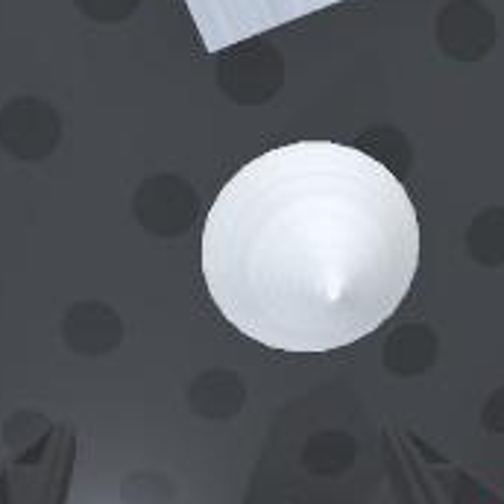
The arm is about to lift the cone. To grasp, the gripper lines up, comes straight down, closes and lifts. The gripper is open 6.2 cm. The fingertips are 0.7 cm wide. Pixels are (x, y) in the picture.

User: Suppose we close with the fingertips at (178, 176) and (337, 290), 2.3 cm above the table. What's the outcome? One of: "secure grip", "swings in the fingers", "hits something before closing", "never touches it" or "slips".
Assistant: hits something before closing
